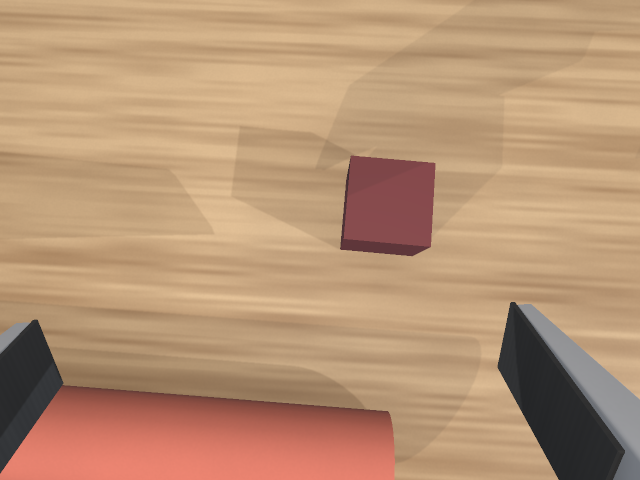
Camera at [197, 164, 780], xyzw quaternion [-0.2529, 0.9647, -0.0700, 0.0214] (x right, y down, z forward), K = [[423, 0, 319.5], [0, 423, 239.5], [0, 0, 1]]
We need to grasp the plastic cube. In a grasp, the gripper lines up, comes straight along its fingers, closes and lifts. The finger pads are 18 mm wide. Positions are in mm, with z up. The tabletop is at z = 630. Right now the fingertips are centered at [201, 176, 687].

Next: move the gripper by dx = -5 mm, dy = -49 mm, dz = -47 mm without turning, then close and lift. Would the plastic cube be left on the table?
No

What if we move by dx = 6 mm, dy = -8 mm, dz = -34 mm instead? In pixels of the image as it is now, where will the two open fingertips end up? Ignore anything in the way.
[123, 305] and [448, 293]

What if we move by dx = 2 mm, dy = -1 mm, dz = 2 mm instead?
[39, 342] and [498, 326]

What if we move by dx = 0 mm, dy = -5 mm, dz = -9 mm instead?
[86, 328] and [496, 313]

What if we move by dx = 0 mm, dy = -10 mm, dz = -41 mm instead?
[153, 308] and [461, 297]

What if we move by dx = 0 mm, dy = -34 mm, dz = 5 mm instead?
[125, 213] and [583, 196]

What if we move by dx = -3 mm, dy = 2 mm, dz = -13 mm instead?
[91, 361] and [488, 347]

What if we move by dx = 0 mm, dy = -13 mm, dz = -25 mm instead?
[136, 298] and [485, 285]
